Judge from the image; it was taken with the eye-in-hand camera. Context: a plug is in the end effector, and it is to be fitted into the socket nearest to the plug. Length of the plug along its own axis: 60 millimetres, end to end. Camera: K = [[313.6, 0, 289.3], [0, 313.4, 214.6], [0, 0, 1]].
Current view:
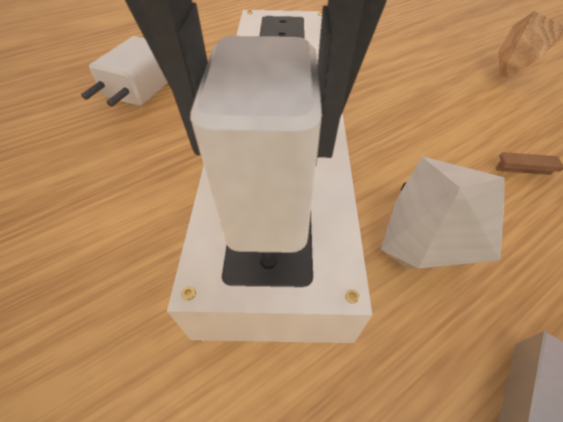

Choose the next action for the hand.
It's lined up and straight, so push it straight in.

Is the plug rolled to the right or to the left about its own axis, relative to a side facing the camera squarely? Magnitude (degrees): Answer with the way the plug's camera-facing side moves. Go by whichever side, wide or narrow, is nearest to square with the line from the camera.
left, 6°
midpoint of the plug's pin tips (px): [270, 237]
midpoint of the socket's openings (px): [269, 237]
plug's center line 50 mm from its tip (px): [262, 114]
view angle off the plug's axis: 33°
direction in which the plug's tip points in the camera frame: [-0.02, 0.60, 0.80]

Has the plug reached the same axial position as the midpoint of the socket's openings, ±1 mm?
yes
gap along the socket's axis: 0 mm
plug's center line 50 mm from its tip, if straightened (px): [262, 114]
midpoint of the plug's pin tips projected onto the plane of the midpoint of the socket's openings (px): [270, 237]
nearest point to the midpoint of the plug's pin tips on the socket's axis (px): [269, 237]
